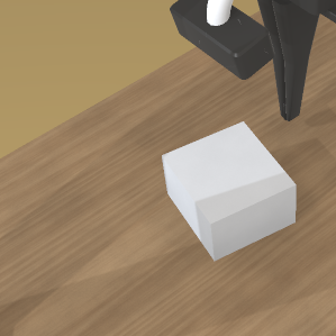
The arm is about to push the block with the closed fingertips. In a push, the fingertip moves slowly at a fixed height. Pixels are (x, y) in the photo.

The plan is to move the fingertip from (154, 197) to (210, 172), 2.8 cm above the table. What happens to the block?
It slides, and turns clockwise by about 15° (seen from above).
